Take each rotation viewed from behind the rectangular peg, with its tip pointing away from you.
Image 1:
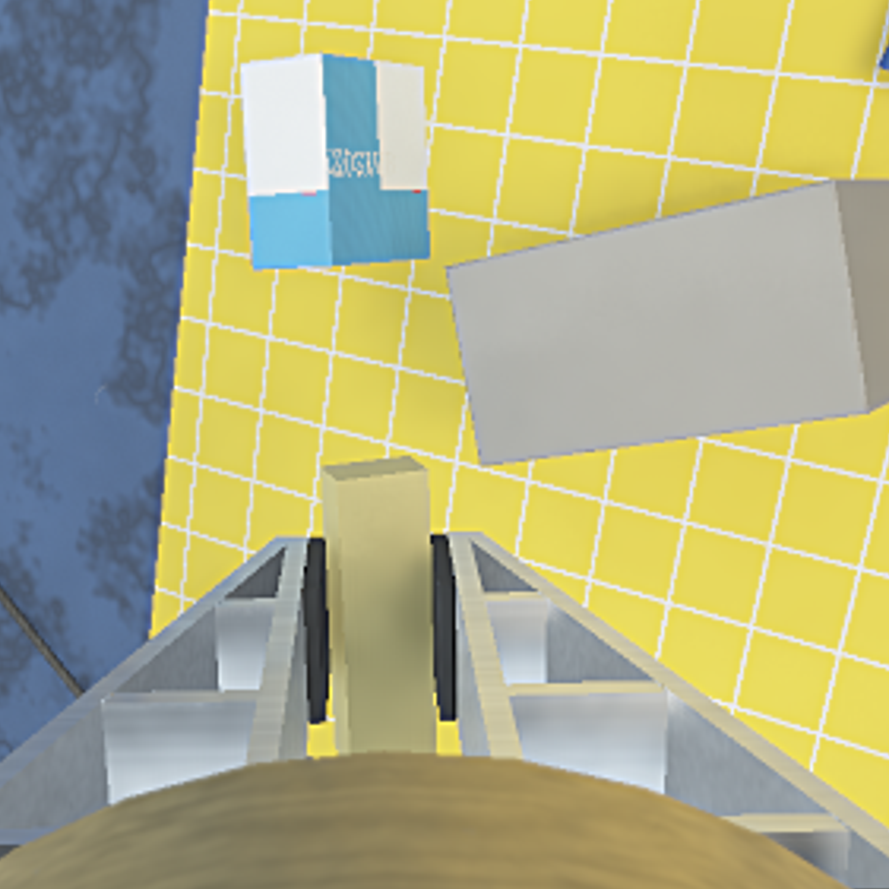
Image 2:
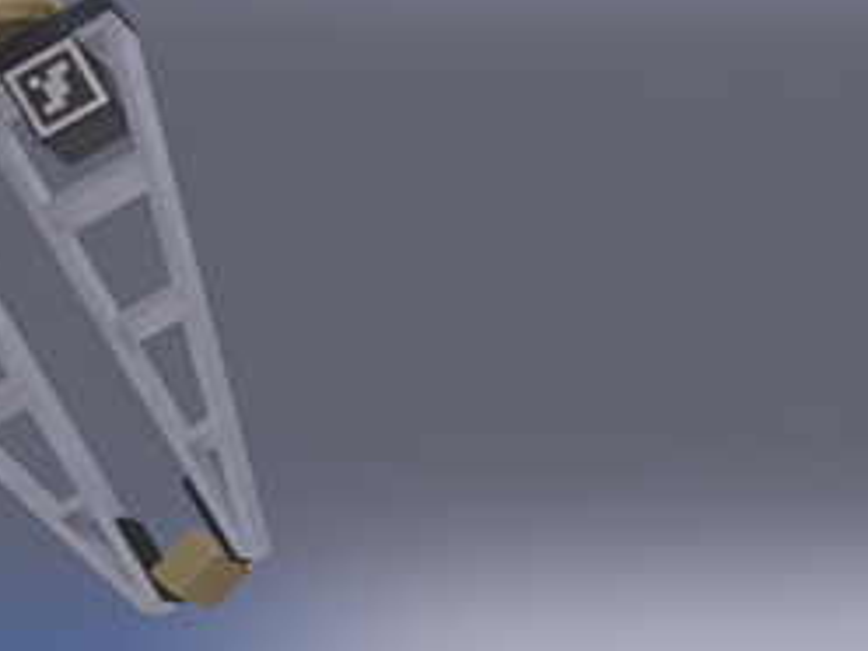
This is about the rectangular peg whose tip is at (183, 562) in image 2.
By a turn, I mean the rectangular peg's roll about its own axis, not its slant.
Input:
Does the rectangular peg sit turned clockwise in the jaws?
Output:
yes
